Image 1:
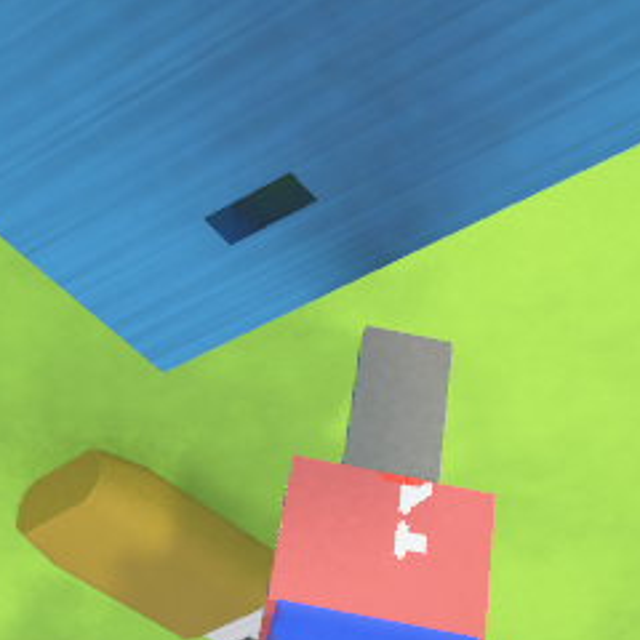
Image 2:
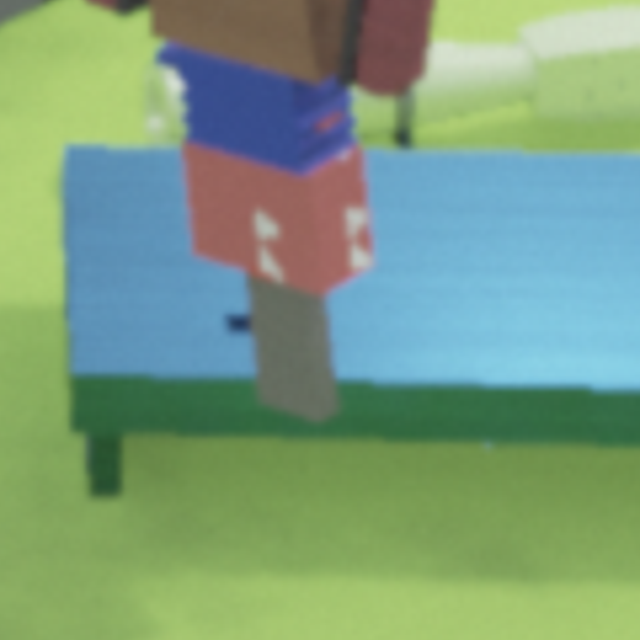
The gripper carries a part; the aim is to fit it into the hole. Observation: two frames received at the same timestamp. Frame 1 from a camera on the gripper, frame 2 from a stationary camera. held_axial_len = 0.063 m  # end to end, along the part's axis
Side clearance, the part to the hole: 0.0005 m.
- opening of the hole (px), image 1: (259, 209)
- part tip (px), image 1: (406, 341)
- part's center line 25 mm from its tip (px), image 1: (370, 624)
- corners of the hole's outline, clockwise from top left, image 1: (202, 218), (290, 171), (317, 200), (230, 245)
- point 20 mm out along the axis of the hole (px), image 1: (244, 419)
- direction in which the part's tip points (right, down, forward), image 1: [0.13, -0.76, 0.63]
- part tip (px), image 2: (298, 407)
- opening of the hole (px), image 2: (271, 324)
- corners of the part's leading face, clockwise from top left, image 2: (258, 403), (276, 392), (339, 412), (321, 423)
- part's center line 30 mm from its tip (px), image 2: (267, 103)
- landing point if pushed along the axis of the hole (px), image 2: (298, 417)
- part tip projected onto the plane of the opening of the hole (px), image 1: (405, 333)
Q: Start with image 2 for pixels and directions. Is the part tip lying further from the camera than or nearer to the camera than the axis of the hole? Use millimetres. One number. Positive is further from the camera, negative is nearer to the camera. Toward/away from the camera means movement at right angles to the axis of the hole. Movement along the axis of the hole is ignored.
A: -17
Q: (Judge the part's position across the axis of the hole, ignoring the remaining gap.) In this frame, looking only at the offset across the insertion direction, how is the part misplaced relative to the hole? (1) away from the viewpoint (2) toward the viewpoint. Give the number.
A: 2
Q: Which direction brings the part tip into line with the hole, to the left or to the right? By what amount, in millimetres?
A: left, 3 mm
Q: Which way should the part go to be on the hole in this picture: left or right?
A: left
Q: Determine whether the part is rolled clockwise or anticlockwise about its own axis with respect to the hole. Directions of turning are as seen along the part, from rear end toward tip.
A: clockwise
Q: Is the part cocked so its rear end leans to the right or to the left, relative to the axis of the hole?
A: left
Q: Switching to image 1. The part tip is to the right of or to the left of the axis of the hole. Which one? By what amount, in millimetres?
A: right, 11 mm
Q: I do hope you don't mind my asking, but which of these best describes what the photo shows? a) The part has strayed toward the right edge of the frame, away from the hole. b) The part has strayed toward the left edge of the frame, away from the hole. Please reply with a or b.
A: a
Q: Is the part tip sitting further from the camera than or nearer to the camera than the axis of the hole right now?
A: further
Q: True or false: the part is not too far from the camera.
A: False
